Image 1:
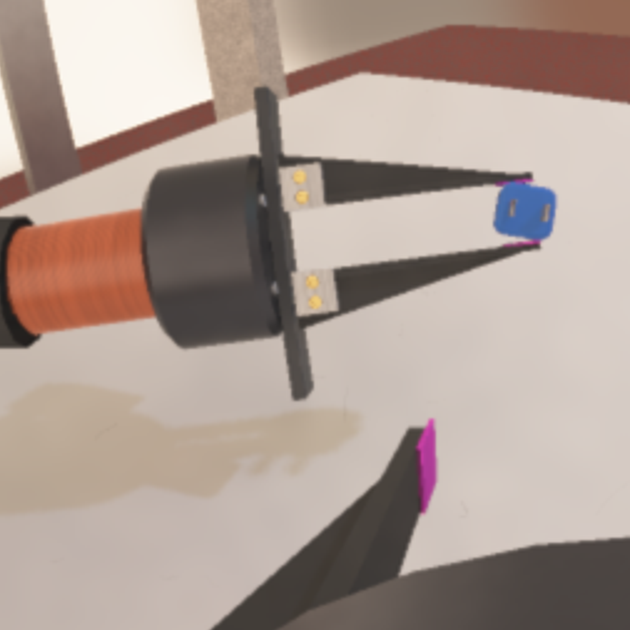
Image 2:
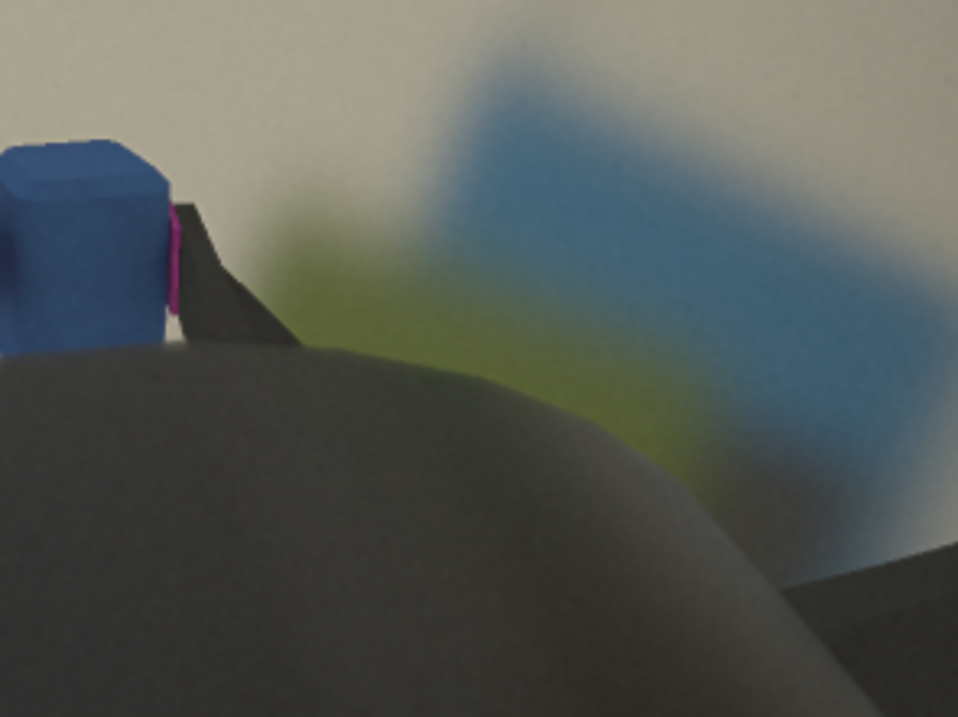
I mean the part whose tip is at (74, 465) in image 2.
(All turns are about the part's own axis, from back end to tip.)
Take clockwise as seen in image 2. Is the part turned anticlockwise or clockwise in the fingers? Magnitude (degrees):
16° anticlockwise
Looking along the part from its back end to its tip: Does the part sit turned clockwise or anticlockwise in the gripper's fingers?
Anticlockwise
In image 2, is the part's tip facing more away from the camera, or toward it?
Away
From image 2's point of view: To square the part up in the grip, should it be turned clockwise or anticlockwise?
Clockwise
